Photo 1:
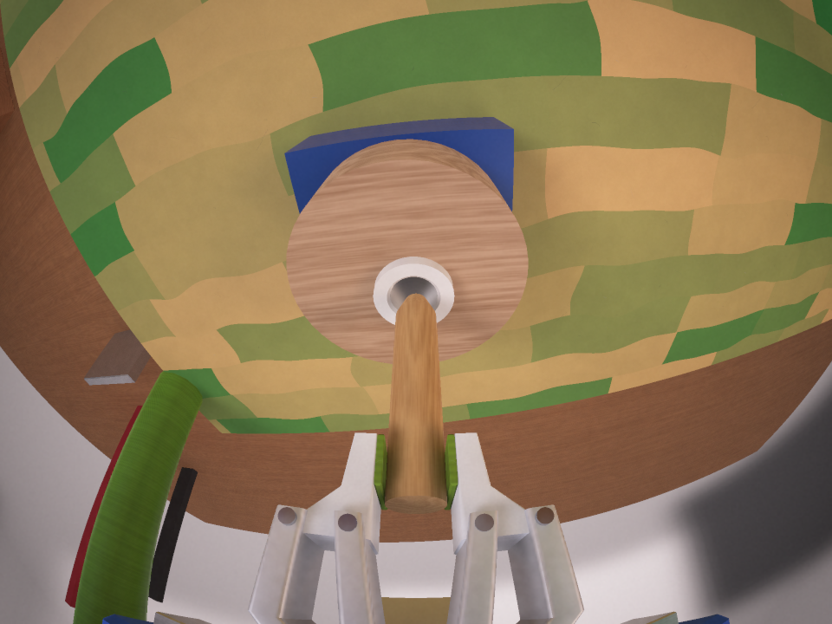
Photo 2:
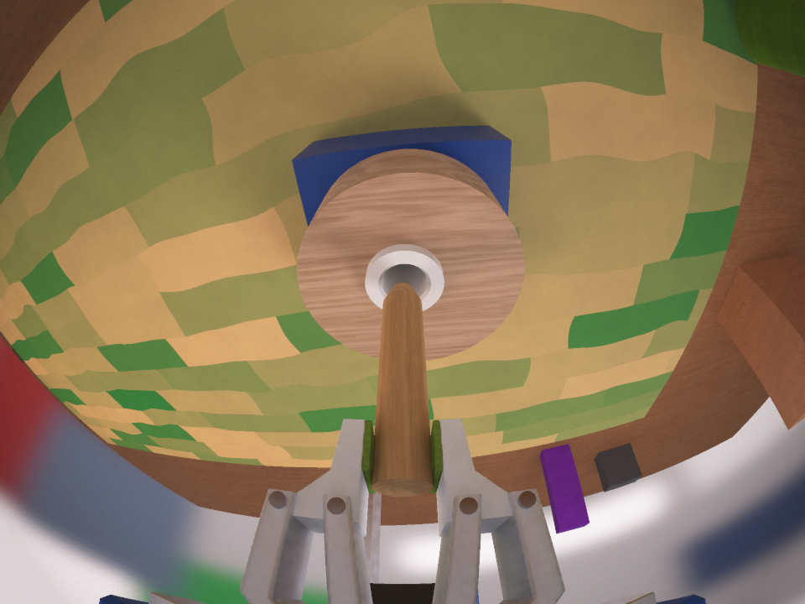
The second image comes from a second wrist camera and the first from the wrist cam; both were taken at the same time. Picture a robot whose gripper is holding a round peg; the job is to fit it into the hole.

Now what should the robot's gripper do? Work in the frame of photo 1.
It's lined up and straight, so guide it straight in.

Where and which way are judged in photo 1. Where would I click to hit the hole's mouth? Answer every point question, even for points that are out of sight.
(413, 298)

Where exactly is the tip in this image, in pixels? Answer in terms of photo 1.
(416, 302)

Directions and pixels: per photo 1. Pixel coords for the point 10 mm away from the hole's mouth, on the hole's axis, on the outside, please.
(413, 312)

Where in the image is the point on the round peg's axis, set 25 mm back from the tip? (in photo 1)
(416, 340)

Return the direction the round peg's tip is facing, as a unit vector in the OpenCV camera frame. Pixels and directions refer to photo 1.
[0.00, -0.63, 0.77]

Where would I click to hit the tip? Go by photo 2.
(402, 291)

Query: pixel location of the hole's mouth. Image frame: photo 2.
(404, 284)

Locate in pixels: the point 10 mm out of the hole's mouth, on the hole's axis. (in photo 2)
(404, 298)

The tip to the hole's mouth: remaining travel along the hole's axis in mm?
4 mm

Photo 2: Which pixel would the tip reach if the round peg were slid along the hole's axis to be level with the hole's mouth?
(402, 286)

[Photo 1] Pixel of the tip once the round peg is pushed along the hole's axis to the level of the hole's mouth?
(416, 297)

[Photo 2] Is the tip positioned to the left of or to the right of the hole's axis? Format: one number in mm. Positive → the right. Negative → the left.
-1

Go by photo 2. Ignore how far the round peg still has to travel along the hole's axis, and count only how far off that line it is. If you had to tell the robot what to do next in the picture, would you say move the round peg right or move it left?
I'd say move it right.
